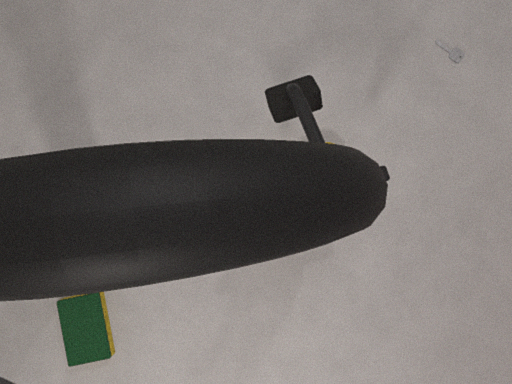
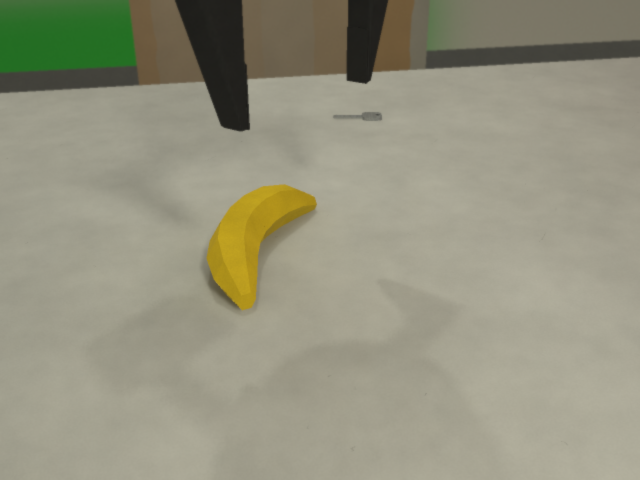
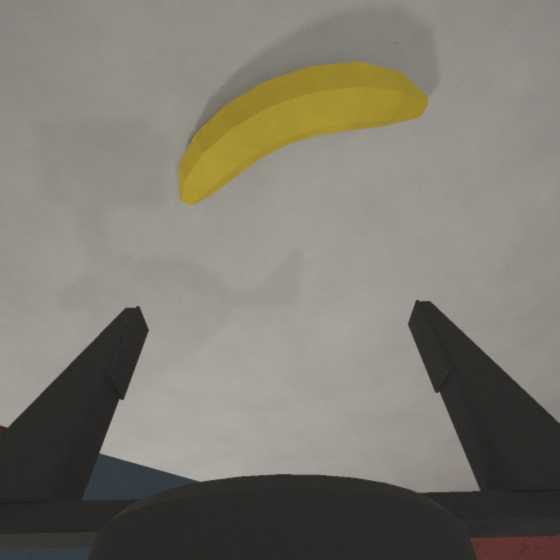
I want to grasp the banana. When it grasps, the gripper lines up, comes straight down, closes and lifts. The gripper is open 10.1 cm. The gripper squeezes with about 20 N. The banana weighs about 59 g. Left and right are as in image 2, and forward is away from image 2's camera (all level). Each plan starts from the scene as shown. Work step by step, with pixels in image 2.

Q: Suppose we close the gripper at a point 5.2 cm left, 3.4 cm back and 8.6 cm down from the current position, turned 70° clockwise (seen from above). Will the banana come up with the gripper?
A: Open fingertips: (119, 269) and (297, 293)
Their height above the table: 1.2 cm
Way in: clear.
The fingers overlap it by 0.6 cm from their tips.
They meet a corner or a slope.
That's too steep for friction to hold.
Answer: No

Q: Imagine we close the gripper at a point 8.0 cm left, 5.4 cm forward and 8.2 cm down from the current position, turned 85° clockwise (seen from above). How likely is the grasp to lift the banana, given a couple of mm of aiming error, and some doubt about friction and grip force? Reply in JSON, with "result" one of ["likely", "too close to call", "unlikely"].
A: Open fingertips: (122, 192) and (247, 223)
Their height above the table: 1.6 cm
Way in: a finger hits the banana at (247, 209).
Answer: {"result": "unlikely"}
